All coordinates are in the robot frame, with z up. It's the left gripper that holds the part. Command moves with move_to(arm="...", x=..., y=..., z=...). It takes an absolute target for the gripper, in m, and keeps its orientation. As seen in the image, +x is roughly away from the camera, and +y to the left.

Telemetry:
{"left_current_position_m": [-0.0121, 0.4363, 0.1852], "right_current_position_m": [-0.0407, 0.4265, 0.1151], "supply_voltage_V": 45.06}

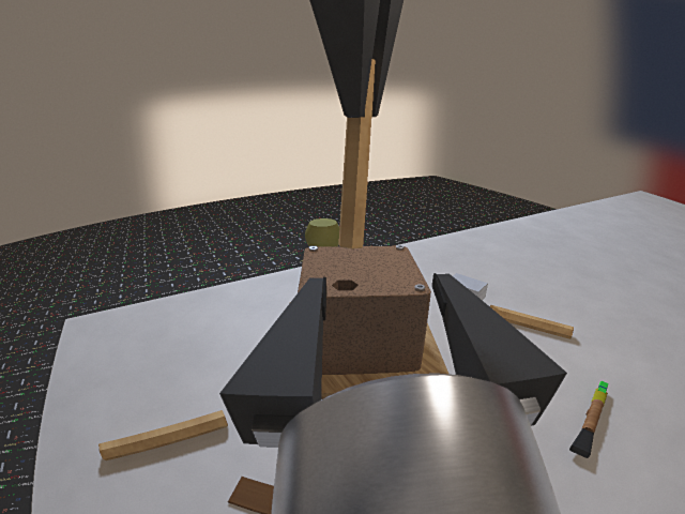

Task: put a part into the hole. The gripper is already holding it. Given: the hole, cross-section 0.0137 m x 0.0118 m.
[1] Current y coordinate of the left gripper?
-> 0.4363
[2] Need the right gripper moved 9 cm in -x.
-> move_to(arm="right", x=-0.1307, y=0.4265, z=0.1151)
